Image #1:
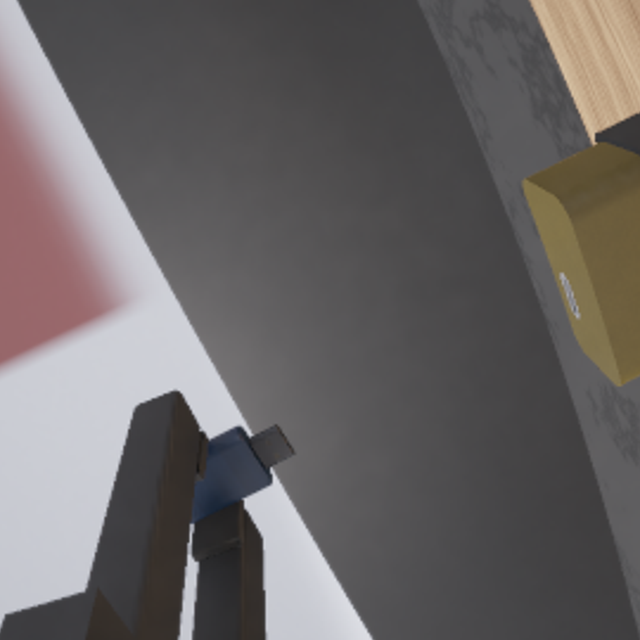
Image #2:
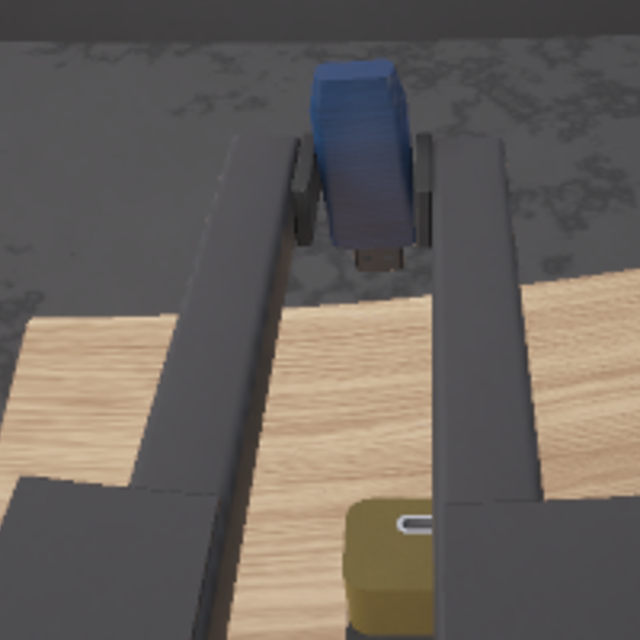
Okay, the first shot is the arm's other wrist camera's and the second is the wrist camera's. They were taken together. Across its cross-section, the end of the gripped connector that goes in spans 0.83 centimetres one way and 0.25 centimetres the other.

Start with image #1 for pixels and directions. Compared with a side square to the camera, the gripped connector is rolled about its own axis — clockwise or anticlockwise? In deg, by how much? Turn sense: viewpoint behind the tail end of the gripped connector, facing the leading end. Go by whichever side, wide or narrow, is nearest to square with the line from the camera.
Can't tell exactly from this view: probably between 47° clockwise and 19° clockwise. A closer look or another angle would help.

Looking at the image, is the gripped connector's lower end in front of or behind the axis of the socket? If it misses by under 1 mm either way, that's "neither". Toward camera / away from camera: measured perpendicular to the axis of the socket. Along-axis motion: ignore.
behind

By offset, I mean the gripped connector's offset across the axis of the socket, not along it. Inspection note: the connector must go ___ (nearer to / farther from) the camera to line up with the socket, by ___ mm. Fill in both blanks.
Nearer to, 7.6 mm

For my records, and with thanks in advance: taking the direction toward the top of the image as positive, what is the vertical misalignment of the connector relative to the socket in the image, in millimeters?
-1.9 mm
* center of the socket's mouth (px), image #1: (570,295)
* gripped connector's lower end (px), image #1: (286,439)
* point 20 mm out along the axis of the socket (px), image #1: (482,339)
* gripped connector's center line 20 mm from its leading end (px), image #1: (204,480)
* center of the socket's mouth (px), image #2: (423,523)
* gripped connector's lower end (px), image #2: (380,267)
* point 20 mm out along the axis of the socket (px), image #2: (420,462)
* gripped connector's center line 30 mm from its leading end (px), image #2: (360,123)
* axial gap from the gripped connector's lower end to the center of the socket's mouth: 65.1 mm
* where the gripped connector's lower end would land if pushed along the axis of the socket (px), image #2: (397,502)
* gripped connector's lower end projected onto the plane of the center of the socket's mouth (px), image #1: (566,307)
